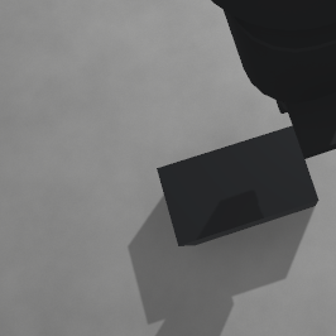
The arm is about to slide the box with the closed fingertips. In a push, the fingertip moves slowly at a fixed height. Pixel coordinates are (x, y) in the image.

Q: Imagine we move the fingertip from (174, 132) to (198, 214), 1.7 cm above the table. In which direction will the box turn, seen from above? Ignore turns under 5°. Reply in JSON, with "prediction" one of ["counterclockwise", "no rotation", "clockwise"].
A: {"prediction": "counterclockwise"}
